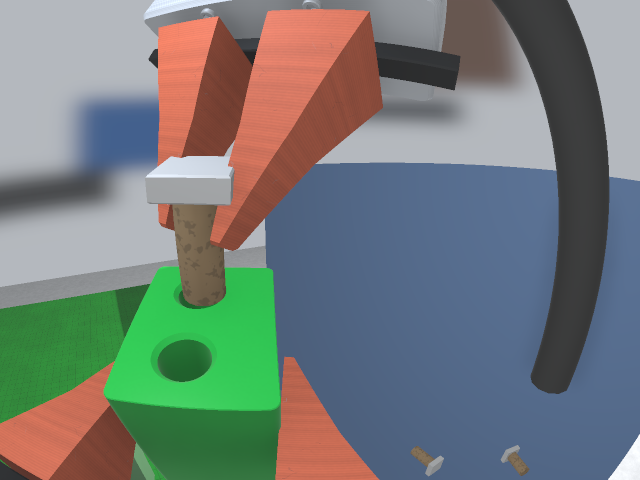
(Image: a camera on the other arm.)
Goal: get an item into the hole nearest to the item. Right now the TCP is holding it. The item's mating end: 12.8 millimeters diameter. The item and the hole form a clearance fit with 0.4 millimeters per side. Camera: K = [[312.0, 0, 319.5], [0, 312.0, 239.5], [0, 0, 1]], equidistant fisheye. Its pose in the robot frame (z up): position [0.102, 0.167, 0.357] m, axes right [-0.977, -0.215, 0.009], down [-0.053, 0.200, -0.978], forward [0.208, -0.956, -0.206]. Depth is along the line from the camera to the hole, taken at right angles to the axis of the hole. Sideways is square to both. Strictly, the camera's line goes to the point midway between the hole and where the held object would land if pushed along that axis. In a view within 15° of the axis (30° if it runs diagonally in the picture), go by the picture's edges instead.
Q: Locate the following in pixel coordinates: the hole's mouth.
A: [199, 291]

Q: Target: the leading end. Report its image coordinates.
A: [204, 292]

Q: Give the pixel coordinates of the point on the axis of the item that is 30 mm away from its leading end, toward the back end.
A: [197, 193]

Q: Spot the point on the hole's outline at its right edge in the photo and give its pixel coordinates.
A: [222, 288]

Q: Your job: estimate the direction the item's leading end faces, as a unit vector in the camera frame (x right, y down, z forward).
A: [-0.11, 0.89, 0.45]

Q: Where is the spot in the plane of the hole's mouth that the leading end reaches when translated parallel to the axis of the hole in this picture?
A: [204, 294]

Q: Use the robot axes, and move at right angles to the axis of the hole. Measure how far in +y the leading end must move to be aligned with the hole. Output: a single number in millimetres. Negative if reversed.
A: -1

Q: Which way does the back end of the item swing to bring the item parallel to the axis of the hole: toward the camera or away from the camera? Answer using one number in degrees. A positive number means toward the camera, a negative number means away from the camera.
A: -1

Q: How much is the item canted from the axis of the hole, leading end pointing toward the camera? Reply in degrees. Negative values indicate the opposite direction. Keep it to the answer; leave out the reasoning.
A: -1

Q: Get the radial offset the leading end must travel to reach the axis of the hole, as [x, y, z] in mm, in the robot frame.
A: [2.2, -0.7, 0.4]

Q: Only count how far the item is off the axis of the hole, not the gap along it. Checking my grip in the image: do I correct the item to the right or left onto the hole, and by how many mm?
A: Left, 1 mm

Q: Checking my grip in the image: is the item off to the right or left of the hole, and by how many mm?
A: Right, 1 mm

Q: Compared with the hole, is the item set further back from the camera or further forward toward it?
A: Further forward

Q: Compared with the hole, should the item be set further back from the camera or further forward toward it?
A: Further back

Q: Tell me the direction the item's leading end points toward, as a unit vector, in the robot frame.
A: [0.16, -0.23, -0.96]
